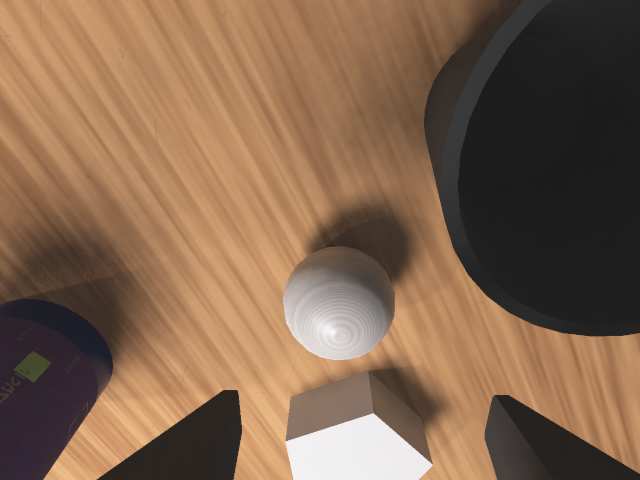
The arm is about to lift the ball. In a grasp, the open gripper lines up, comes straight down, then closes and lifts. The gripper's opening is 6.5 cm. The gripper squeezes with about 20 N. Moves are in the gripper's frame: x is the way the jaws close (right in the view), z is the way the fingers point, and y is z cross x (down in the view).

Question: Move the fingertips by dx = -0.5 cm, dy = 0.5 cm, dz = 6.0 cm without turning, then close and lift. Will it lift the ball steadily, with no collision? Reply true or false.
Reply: true

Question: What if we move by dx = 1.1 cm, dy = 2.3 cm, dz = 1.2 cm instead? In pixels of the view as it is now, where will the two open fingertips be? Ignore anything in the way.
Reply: (287, 435) and (496, 439)

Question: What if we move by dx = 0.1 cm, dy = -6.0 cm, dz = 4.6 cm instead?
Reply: (258, 148) and (470, 150)

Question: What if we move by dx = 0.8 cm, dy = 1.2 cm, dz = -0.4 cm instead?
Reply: (270, 454) and (516, 459)
